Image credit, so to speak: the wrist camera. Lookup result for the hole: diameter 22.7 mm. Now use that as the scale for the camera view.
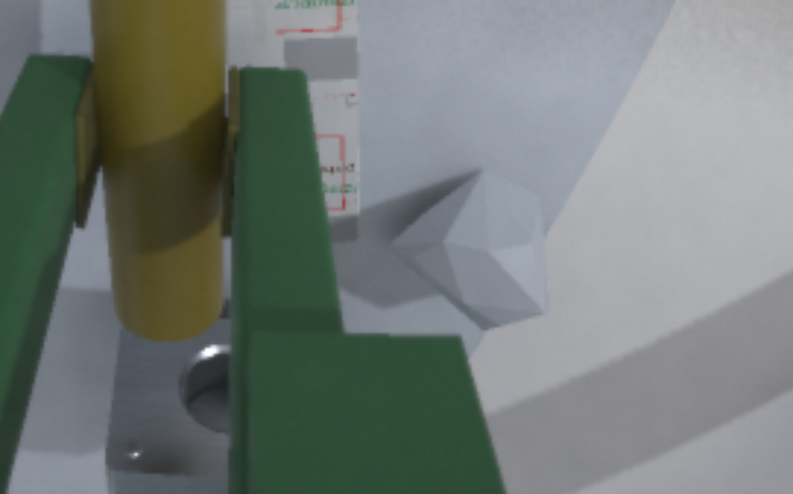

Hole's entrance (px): (233, 388)
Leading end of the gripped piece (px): (168, 300)
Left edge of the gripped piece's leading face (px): (113, 298)
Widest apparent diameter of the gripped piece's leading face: 110 px
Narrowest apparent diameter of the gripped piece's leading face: 79 px
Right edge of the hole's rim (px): (283, 390)
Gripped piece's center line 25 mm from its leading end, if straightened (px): (169, 217)
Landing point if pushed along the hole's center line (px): (166, 397)
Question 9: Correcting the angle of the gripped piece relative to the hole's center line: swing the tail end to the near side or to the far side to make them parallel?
Near side
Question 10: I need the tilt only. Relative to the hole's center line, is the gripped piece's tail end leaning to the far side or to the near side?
Far side
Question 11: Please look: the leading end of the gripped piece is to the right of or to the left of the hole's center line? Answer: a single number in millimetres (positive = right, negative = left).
-15
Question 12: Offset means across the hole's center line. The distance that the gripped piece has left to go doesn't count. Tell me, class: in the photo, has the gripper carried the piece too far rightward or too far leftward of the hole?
It has carried it too far leftward.
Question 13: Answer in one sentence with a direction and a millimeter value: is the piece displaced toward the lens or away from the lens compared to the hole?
It is displaced 4 mm toward the lens.
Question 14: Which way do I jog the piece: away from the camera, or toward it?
away
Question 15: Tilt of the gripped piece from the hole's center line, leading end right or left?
Right
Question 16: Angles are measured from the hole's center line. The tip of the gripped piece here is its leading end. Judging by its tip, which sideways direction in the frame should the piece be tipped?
Left
